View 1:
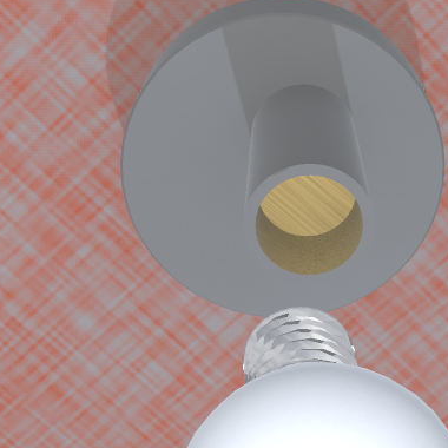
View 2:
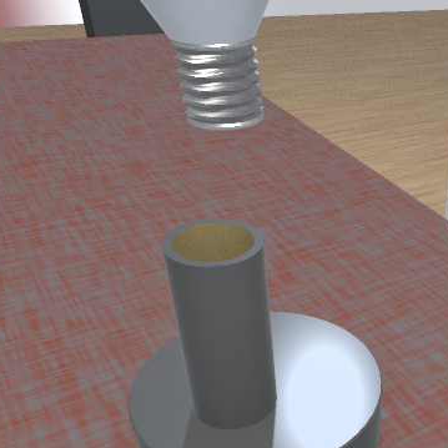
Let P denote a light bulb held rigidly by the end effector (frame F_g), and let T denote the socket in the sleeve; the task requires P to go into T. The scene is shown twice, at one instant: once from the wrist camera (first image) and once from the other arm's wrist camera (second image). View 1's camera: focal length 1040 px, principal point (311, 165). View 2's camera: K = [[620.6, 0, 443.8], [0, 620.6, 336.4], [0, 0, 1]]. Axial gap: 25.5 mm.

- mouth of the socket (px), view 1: (309, 226)
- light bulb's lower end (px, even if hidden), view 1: (298, 353)
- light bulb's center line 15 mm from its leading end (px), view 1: (306, 408)
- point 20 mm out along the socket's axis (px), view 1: (312, 276)
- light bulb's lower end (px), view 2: (226, 118)
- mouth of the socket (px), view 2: (213, 241)
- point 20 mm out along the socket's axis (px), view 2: (202, 158)
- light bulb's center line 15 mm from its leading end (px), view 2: (214, 45)
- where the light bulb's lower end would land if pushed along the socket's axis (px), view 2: (238, 222)
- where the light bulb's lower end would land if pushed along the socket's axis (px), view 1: (296, 279)
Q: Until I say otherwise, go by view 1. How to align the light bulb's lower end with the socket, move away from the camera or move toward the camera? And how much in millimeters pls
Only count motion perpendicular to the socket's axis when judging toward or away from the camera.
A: 10 mm toward
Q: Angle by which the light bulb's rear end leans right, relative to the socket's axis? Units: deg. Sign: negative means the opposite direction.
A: 3
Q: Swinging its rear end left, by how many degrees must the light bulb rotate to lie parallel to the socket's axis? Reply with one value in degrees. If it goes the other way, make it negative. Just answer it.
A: 3
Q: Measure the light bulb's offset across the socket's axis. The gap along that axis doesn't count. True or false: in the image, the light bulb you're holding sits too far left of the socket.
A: True
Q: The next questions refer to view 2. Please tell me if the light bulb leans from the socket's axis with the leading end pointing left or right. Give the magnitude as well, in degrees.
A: 3° right
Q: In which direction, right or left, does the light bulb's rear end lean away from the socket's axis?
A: left
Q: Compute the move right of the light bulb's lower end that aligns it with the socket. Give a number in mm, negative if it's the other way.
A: -6
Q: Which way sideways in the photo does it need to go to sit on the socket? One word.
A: left
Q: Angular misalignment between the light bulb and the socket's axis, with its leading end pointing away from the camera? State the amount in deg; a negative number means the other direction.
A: -1
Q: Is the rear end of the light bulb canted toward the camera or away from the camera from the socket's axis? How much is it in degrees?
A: 1° away
